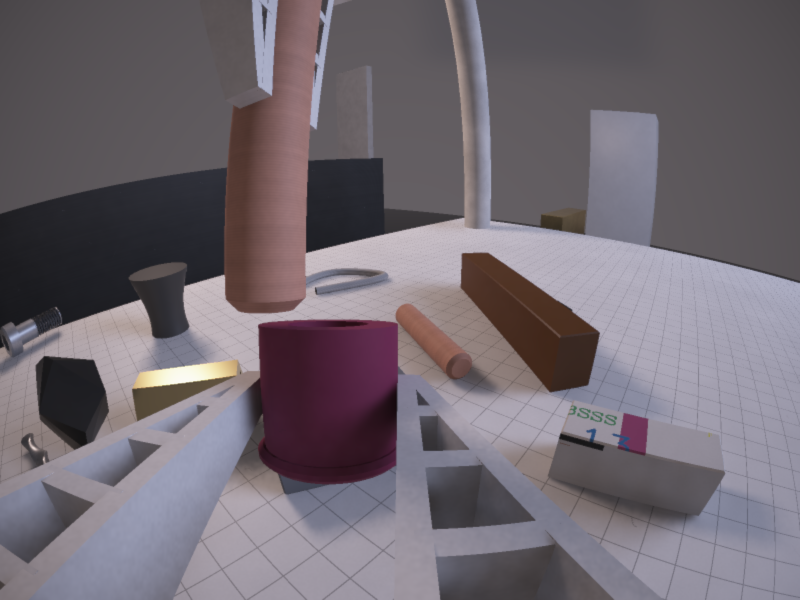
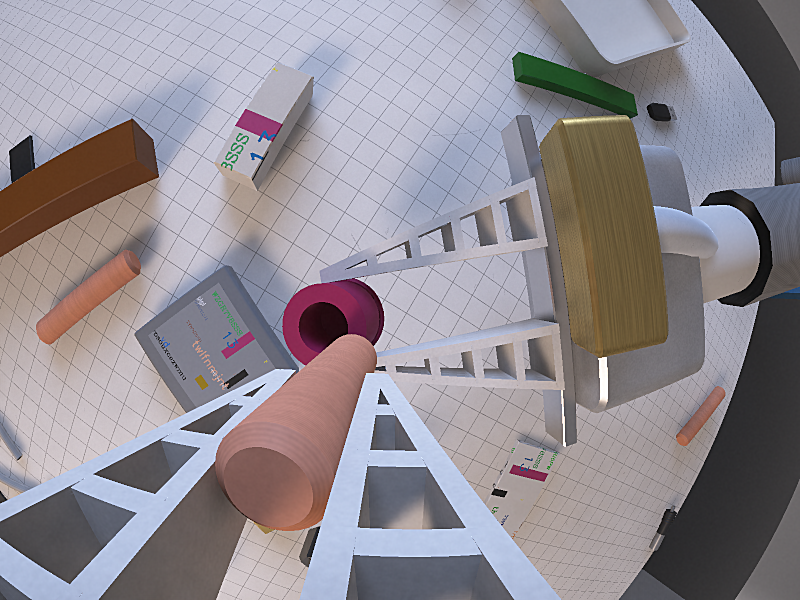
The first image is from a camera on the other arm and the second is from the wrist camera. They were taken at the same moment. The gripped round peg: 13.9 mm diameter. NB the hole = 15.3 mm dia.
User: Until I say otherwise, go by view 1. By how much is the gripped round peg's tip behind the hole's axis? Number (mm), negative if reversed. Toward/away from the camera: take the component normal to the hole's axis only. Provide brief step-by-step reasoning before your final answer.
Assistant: View 1: tip at x=266, y=309, hole at x=328, y=323
View 2: tip at x=353, y=357, hole at x=322, y=328
Let g be the gap along the axis, d the offset away from view 1's camera, and s the offset to the right in view 1
s ≈ -11.1 mm
In view 1 it looks 2.5 mm out along the axis: 1.0 g + 0.07 d + 0.01 s = 2.5
In view 2 it looks -3.9 mm out along the axis: 0.34 g + 0.94 d - 0.01 s = -3.9
Solving: g = 3.0 mm, d = -5.3 mm
Answer: -5.3
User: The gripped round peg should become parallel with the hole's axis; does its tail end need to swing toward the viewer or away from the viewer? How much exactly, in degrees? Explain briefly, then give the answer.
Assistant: If it were straight, the gripped round peg would be seen about 88° from end-on
It's seen about 82° from end-on
Its tail end leans 88 - 82 = 6° toward the viewer, so its tip points away from the viewer
Answer: 6 degrees away
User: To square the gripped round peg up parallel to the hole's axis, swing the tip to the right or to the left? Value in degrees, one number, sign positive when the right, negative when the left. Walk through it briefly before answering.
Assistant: Tip at x=266, y=309
50 mm back along its center line: x=280, y=38
If it were straight, that would be at x=284, y=52
The difference has a component of 3.7 px to the left
At about 5.14 px/mm, that's 3.7 / 5.14 = 0.7 mm
Its tail end leans asin(0.7 / 50) = 1° that way, so its tip points to the right
Answer: -1
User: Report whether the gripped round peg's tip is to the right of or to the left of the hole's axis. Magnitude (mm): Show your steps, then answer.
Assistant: Tip at x=266, y=309, hole at x=328, y=323
Gap along the axis ≈ 3.0 mm
Pushed straight in, it lands at x=266, y=326
Its miss has a component of 61.9 px to the left
Scale that way ≈ 5.56 px/mm
Offset = 61.9 / 5.56 = 11.1 mm
Answer: 11.1 mm left
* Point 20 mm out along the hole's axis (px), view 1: x=328, y=217
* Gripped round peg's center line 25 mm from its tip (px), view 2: x=338, y=379
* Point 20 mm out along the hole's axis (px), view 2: x=298, y=340
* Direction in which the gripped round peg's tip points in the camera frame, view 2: [0.01, -0.04, 1.00]
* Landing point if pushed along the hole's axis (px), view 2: x=355, y=355
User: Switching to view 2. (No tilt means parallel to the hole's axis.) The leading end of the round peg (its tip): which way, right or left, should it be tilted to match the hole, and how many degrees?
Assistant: Right, 6°
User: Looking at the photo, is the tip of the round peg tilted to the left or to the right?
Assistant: To the left.
